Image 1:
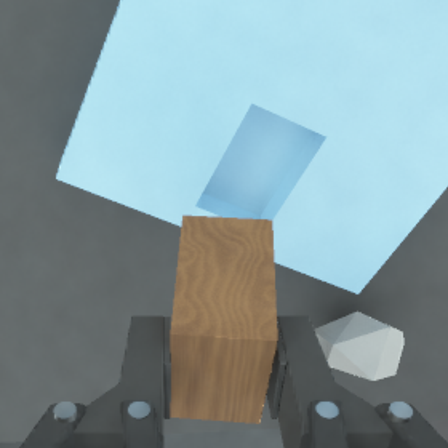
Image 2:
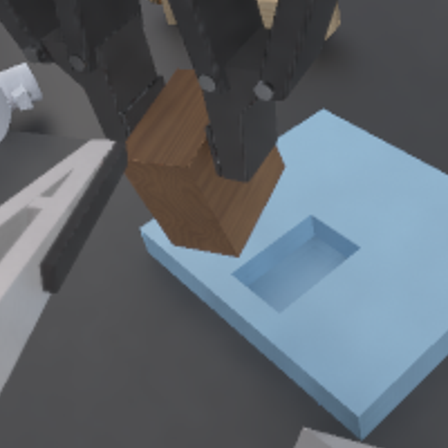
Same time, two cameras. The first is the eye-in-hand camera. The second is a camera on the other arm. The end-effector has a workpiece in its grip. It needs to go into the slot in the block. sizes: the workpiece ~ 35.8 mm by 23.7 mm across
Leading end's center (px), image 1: (223, 264)
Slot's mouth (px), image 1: (258, 173)
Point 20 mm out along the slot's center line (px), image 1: (266, 206)
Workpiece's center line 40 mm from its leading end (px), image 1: (218, 382)
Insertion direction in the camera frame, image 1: [0.01, -0.64, 0.77]
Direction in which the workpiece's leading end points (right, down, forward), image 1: [0.09, -0.75, 0.66]
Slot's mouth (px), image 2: (296, 260)
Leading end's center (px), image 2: (230, 205)
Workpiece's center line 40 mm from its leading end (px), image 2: (182, 114)
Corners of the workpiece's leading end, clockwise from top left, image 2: (223, 159), (285, 167), (239, 258), (172, 245)
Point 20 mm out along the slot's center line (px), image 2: (288, 219)
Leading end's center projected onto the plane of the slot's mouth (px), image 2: (249, 276)
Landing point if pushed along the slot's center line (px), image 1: (216, 203)

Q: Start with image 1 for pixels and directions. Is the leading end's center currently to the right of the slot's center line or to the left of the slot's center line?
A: Left

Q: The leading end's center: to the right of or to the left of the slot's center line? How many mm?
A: Left, 14.9 mm

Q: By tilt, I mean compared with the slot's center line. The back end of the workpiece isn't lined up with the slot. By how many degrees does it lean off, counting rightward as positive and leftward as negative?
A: -7°

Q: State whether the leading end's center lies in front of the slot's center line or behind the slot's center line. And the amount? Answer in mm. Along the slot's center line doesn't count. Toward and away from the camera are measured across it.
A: Behind, 8.1 mm

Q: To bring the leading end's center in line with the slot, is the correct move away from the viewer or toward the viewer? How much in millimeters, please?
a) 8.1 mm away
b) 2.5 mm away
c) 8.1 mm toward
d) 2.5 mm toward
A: c

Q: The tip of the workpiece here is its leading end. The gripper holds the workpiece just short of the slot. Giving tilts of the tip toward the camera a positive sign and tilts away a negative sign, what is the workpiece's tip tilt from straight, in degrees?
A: +8°

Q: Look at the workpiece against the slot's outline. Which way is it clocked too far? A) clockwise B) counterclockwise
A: B

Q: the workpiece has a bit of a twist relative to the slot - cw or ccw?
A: ccw
